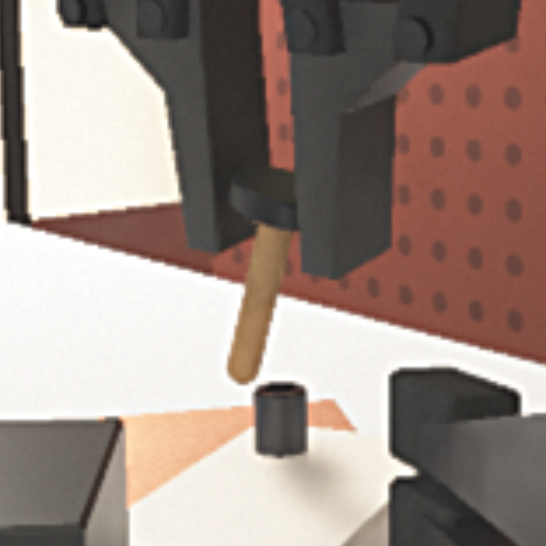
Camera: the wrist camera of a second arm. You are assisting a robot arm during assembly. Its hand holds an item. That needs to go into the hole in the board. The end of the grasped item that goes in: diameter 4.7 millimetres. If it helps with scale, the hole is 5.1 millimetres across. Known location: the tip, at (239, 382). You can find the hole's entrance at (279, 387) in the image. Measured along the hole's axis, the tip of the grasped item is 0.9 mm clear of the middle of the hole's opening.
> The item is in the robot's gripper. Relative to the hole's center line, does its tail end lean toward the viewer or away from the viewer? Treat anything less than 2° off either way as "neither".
toward

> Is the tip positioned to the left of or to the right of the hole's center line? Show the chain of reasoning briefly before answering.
Tip at (239, 382), hole at (279, 387)
Gap along the axis ≈ 0.9 mm
Pushed straight in, it lands at (240, 388)
Its miss has a component of 39.5 px to the left
Scale that way ≈ 7.27 px/mm
Offset = 39.5 / 7.27 = 5.4 mm
Final answer: left

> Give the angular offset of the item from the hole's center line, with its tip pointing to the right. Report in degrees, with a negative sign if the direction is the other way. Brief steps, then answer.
Tip at (239, 382)
20 mm back along its center line: (270, 250)
If it were straight, that would be at (235, 238)
The difference has a component of 35.3 px to the right
At about 7.43 px/mm, that's 35.3 / 7.43 = 4.8 mm
Its tail end leans asin(4.8 / 20) = 14° that way, so its tip points to the left
Final answer: -14

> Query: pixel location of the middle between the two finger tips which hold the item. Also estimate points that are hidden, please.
(288, 247)

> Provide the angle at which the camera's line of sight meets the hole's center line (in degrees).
74

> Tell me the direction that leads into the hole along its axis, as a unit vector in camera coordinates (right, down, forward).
[0.03, 0.99, 0.10]

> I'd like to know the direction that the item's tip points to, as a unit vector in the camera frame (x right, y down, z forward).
[-0.22, 0.93, 0.30]

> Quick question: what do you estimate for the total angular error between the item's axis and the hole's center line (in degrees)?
18
